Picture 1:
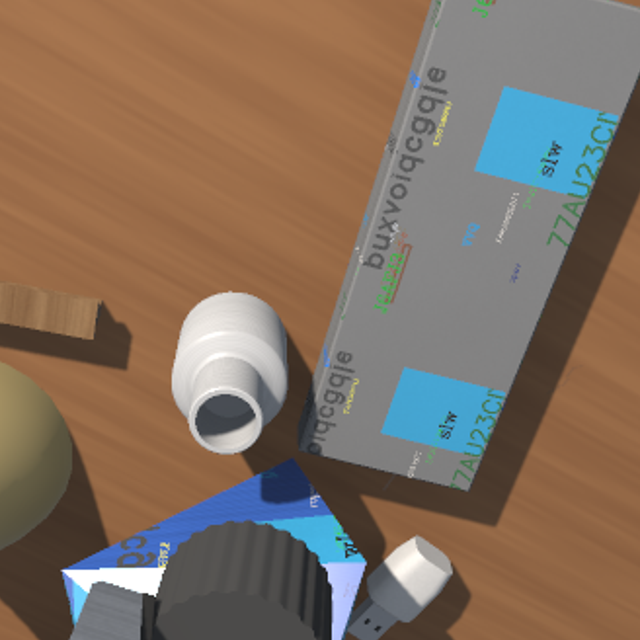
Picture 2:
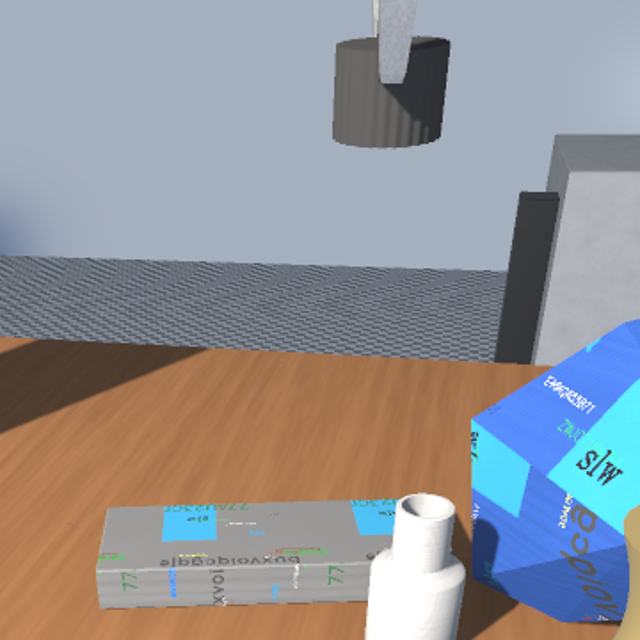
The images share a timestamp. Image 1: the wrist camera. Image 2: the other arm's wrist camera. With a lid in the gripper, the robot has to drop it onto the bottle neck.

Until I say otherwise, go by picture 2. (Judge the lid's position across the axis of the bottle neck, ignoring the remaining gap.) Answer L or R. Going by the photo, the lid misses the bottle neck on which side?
L
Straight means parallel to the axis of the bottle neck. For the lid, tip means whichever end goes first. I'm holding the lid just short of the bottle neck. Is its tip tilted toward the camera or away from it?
Away from the camera.
